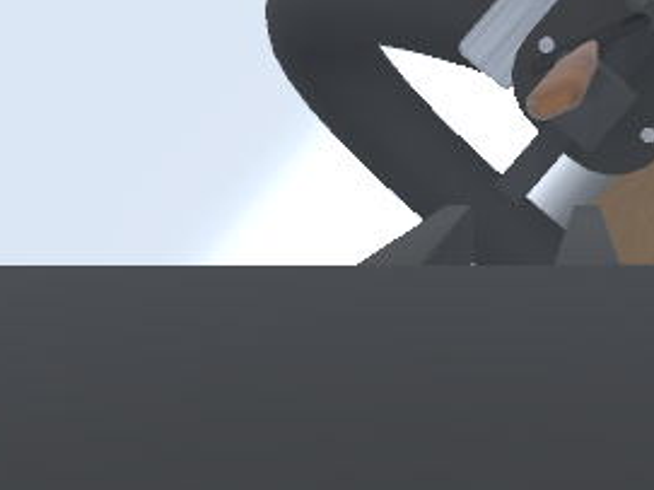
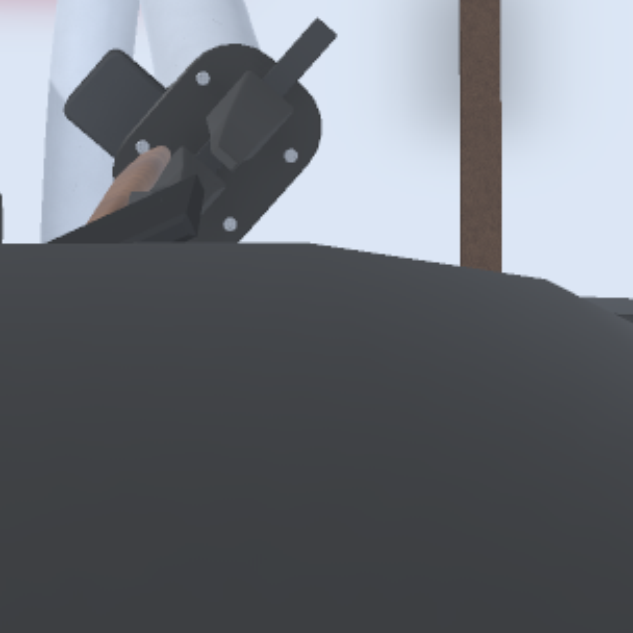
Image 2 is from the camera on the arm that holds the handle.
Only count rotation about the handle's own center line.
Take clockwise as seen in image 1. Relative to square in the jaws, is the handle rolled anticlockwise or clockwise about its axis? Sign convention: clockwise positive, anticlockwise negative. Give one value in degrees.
24.9
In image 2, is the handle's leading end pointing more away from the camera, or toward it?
away
